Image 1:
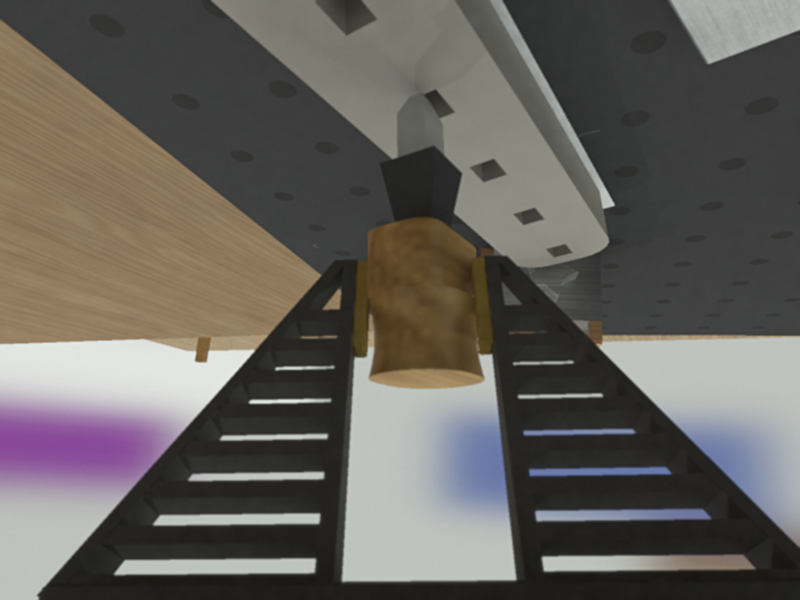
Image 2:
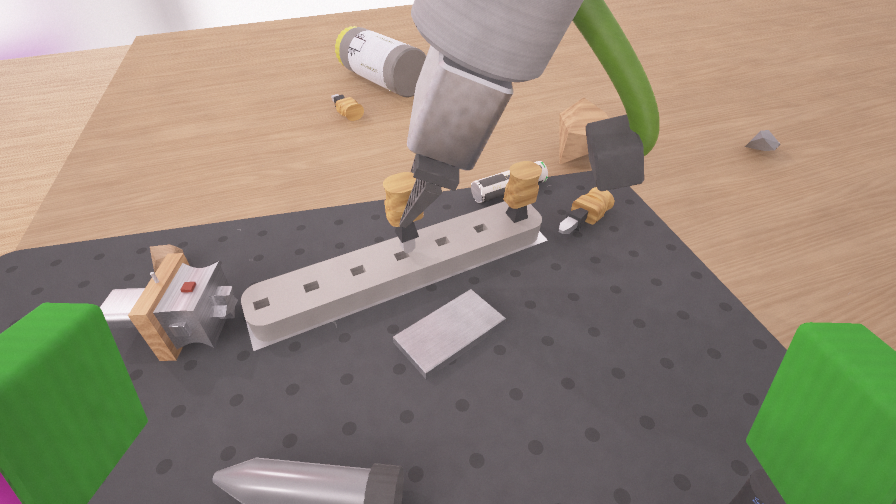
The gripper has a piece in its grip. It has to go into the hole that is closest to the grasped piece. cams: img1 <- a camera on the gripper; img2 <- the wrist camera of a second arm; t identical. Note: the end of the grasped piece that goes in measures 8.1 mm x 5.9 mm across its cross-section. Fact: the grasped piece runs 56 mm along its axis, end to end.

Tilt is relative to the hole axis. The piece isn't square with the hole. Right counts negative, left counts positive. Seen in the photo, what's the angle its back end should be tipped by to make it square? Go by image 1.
-2°
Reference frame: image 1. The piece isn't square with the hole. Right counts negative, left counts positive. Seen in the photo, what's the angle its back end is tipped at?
2°
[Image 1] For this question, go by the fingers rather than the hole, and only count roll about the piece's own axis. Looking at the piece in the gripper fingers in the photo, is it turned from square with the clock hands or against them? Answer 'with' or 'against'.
against
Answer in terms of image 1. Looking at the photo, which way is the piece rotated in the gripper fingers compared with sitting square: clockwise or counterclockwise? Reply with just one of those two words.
counterclockwise
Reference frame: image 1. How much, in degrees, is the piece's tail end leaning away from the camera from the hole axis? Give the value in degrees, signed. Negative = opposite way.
3
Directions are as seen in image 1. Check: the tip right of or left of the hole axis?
left
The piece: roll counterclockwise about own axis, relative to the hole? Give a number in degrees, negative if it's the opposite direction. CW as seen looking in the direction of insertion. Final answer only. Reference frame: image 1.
0
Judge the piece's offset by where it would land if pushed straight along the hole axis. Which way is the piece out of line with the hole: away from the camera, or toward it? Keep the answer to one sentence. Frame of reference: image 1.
It is out of line toward the camera.
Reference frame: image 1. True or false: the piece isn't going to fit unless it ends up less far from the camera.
False
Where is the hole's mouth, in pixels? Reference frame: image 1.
(431, 106)
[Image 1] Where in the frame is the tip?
(419, 99)
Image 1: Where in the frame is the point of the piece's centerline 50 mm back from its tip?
(426, 346)
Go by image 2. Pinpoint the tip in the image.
(408, 251)
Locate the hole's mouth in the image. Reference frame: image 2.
(401, 255)
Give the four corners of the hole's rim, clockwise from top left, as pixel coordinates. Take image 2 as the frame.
(393, 254), (405, 249), (409, 256), (397, 260)
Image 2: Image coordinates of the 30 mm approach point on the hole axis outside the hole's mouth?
(399, 222)
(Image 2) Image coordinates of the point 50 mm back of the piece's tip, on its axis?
(402, 190)
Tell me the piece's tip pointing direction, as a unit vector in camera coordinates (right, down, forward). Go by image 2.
[0.02, 0.71, 0.70]
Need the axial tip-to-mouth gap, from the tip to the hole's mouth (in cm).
0.14 cm
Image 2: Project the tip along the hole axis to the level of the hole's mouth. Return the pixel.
(408, 252)
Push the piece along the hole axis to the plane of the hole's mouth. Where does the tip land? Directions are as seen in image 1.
(419, 93)
